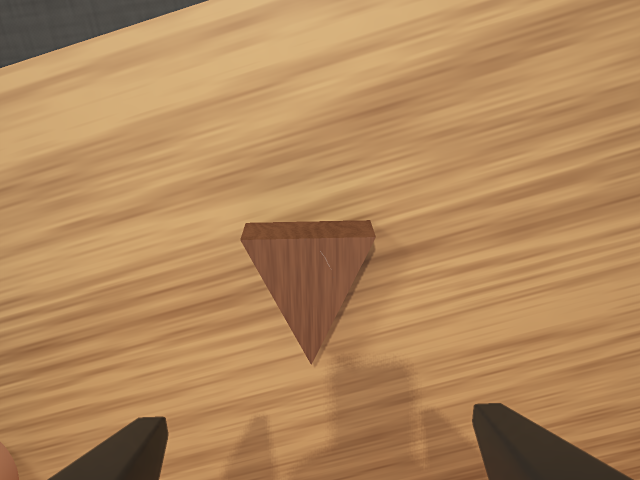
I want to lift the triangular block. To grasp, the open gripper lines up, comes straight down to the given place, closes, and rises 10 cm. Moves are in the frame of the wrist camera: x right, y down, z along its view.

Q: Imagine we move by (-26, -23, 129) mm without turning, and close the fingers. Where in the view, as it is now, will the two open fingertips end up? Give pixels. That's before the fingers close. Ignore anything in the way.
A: (192, 278) and (336, 273)

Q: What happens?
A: A finger hits the triangular block on the way in.

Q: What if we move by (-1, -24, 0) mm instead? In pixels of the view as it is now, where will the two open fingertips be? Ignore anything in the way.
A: (163, 319) and (469, 307)

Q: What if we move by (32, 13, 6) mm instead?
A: (310, 471) and (600, 459)
